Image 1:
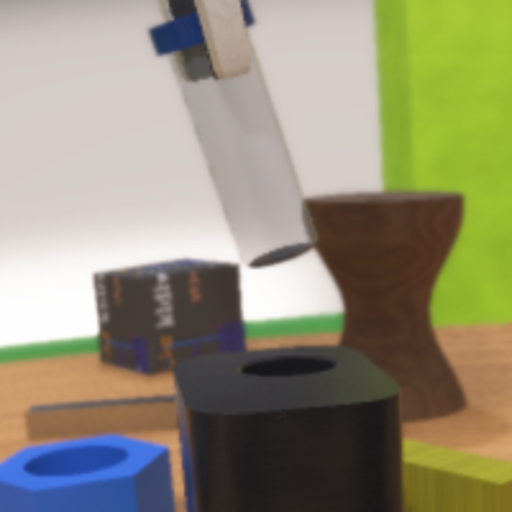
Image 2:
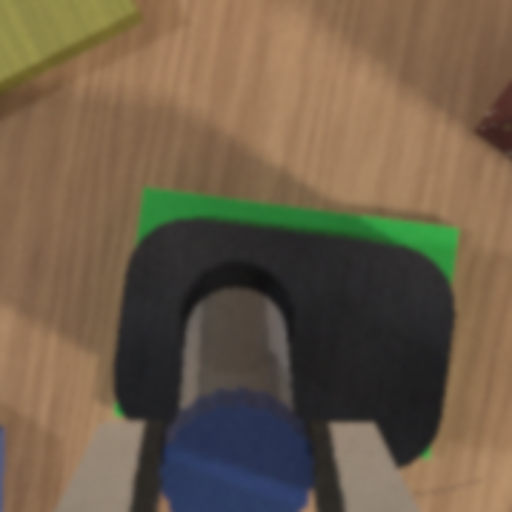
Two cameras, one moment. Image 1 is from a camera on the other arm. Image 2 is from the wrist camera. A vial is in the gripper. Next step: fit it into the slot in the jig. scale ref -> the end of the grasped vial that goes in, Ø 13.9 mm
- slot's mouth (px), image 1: (288, 365)
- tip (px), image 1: (281, 255)
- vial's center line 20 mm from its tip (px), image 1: (244, 149)
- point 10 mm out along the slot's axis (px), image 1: (285, 310)
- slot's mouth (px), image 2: (236, 319)
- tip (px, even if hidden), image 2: (236, 333)
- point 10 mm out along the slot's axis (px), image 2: (233, 325)
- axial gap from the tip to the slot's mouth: 20 mm
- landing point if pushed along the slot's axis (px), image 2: (241, 322)
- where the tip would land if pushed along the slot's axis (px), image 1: (287, 366)
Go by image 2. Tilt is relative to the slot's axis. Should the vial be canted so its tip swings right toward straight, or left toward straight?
Right
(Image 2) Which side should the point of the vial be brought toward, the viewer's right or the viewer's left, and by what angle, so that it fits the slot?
The viewer's right, 2°
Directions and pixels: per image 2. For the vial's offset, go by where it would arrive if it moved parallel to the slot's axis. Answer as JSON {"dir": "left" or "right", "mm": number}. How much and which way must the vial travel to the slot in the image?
{"dir": "left", "mm": 1}
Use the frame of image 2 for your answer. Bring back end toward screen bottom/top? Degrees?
Toward screen top, 16°
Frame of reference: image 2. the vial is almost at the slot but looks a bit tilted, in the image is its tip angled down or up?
its tip is angled up.
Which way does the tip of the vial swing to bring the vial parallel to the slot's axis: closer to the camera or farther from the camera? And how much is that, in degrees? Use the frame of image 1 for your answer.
7° closer
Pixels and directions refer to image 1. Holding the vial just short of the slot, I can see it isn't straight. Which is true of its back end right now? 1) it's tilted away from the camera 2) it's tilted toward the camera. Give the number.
2
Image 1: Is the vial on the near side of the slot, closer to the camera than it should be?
Yes
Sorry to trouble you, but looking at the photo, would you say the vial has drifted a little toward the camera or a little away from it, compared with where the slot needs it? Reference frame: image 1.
toward
